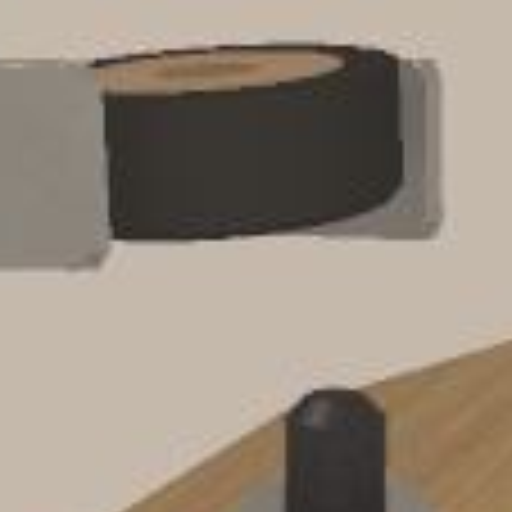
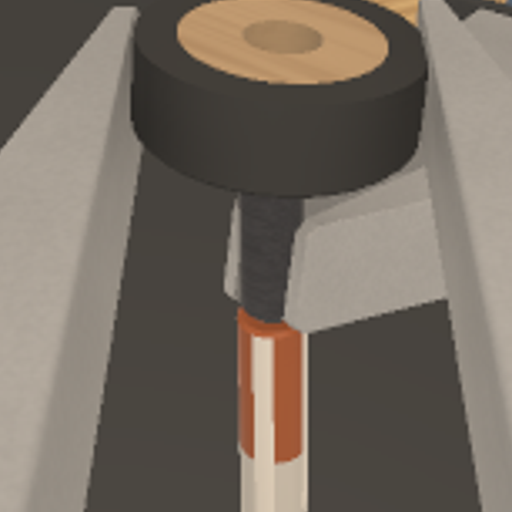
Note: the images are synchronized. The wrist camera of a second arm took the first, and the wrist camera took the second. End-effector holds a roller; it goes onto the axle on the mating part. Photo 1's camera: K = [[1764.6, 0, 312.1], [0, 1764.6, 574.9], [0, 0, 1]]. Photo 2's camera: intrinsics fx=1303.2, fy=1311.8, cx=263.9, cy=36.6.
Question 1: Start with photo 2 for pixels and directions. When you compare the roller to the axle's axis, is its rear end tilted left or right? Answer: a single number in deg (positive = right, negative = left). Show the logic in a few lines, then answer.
Leading end at (274, 126)
10 mm back along its center line: (282, 43)
If it were straight, that would be at (273, 44)
The difference has a component of 8.4 px right
At about 9.35 px/mm, that's 8.4 / 9.35 = 0.9 mm
Its rear end leans asin(0.9 / 10) = 5° that way, so its leading end points left
So: 5

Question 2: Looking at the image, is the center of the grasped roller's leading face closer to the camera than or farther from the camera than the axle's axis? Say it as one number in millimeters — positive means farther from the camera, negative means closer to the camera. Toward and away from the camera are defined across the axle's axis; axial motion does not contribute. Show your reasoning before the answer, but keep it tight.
Photo 2: leading end at (274, 126), axle at (270, 165)
Photo 1: leading end at (217, 200), axle at (335, 394)
Let g be the gap along the axis, d the offset away from photo 2's camera, and s the offset to the right in photo 2
s ≈ 0.5 mm
In photo 2 it looks 4.2 mm out along the axis: 0.86 g + 0.52 d = 4.2
In photo 1 it looks 16.5 mm out along the axis: 0.97 g - 0.18 d - 0.14 s = 16.5
Solving: g = 14.2 mm, d = -15.4 mm
So: -15.4

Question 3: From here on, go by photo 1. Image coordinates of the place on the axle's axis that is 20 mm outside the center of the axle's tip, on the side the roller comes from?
(334, 143)

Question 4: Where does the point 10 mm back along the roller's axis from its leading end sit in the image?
(207, 80)

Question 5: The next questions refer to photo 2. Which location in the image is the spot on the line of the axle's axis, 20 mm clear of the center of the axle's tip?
(269, 19)

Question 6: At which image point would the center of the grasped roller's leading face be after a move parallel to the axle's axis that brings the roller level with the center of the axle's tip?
(275, 235)

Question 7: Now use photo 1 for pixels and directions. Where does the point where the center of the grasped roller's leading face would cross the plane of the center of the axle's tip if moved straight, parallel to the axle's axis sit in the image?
(222, 364)

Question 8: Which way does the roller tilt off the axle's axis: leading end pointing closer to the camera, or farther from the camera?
farther

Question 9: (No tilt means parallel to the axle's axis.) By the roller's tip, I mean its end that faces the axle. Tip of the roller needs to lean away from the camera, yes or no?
No
